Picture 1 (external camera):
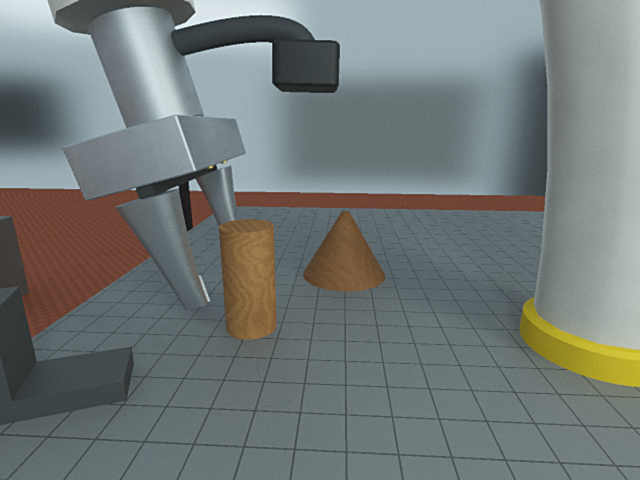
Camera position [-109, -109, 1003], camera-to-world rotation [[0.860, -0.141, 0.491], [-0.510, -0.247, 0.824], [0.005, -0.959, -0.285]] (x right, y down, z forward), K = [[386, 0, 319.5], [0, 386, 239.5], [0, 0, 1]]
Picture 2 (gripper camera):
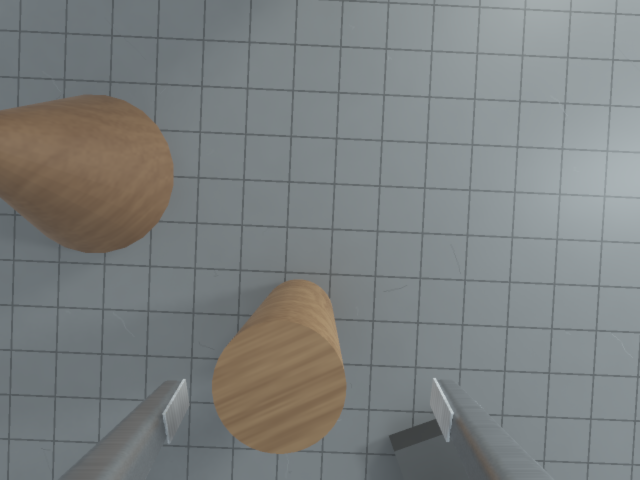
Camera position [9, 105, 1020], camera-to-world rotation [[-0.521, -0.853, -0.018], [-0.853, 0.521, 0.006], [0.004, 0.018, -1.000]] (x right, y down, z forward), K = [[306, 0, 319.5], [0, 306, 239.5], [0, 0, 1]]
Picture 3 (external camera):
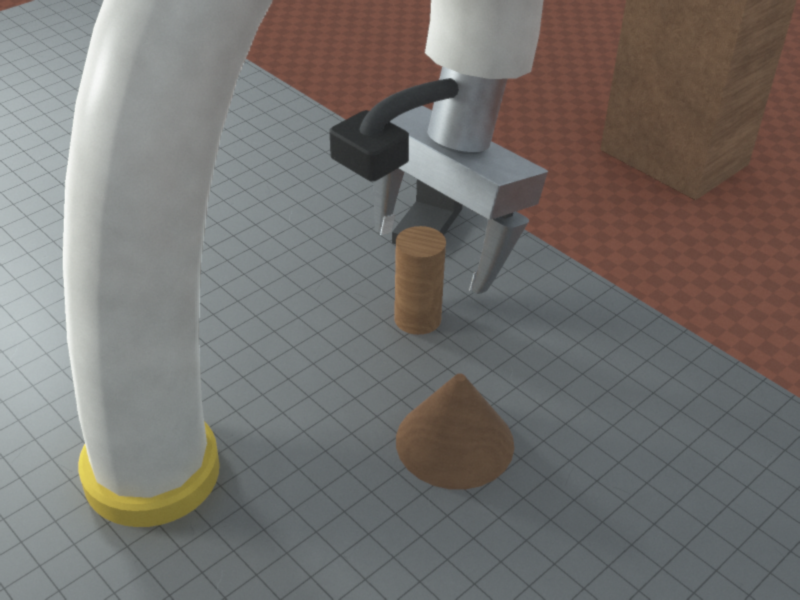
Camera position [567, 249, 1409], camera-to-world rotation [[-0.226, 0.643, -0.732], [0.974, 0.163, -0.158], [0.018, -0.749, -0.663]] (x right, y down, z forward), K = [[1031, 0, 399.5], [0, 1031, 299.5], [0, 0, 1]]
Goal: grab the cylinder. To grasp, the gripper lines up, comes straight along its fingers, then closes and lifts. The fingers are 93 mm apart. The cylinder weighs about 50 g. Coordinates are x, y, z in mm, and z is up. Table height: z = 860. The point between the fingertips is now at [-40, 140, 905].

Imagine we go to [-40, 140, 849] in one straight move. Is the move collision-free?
No
